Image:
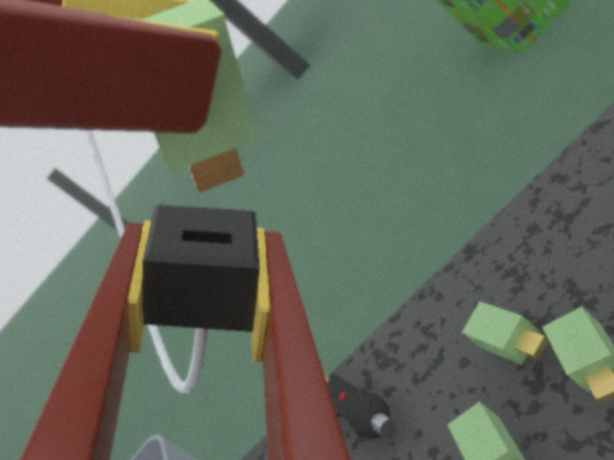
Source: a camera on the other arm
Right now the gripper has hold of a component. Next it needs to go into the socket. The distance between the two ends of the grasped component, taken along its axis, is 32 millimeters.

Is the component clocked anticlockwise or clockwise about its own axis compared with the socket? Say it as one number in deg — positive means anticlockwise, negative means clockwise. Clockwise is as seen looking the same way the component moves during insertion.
16

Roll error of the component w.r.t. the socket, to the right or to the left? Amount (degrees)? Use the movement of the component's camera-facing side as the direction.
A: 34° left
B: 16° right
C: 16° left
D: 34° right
B

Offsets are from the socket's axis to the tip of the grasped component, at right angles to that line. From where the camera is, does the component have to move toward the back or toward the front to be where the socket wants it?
back

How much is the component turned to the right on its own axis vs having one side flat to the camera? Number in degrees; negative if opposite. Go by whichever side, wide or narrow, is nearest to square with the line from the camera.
5

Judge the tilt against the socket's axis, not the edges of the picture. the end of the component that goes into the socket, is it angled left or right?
right

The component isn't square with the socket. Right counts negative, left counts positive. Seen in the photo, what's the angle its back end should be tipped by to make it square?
-19°

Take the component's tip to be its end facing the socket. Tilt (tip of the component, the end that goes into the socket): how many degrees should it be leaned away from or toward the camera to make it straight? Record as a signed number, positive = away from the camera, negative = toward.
-6°

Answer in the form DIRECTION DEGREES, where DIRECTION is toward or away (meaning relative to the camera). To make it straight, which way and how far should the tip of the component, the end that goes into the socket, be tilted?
toward 6

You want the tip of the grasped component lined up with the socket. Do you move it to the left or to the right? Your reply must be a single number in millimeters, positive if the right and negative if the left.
-2

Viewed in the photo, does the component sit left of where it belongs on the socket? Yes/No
No

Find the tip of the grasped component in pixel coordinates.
(219, 180)

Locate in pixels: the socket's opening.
(207, 236)

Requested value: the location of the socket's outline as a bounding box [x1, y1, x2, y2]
[182, 229, 231, 243]

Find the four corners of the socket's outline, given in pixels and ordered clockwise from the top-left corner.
(183, 229), (231, 232), (231, 243), (182, 240)

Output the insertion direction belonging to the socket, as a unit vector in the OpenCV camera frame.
[-0.04, 0.90, 0.44]

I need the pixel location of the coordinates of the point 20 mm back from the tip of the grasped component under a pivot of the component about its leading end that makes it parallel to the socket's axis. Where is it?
(226, 77)

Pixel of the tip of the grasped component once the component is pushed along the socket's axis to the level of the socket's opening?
(215, 240)

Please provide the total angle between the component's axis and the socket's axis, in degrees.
20
